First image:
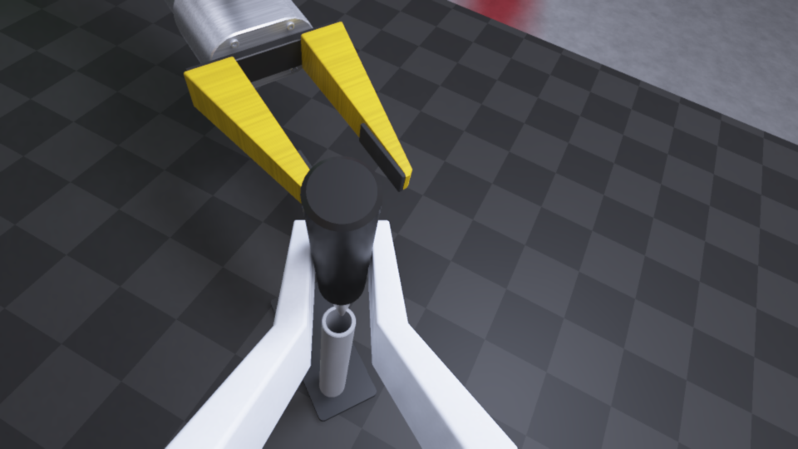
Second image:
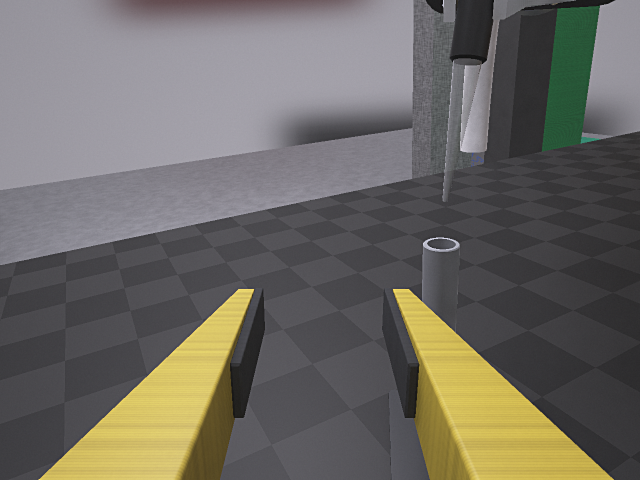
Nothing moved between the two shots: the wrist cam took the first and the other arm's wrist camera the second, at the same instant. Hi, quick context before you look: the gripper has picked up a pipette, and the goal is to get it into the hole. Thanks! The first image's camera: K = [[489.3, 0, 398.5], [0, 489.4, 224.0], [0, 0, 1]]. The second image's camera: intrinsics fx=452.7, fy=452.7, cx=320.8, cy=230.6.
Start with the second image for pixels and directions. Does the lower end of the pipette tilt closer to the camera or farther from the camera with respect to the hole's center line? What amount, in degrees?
Closer, 14°
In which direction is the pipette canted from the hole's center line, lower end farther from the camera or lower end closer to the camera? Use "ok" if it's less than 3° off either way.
Closer
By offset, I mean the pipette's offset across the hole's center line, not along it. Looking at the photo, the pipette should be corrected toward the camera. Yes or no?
Yes
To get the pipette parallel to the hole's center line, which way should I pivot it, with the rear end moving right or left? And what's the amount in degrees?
Left, 7°
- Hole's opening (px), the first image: (338, 320)
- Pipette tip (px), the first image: (341, 313)
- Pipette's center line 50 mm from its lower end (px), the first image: (341, 285)
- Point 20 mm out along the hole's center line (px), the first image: (341, 299)
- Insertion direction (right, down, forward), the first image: [-0.14, 0.57, 0.81]
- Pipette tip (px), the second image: (445, 201)
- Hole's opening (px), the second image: (441, 243)
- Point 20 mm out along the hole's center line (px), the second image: (443, 196)
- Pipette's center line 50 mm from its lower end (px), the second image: (466, 71)
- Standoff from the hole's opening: 16.5 mm
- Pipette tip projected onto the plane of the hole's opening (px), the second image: (443, 240)
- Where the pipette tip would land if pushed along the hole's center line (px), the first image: (339, 330)
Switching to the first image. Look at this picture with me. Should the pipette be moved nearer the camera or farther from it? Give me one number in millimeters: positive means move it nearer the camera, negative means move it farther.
-4.1 mm
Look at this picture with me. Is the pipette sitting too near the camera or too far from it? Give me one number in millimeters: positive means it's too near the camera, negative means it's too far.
+4.1 mm
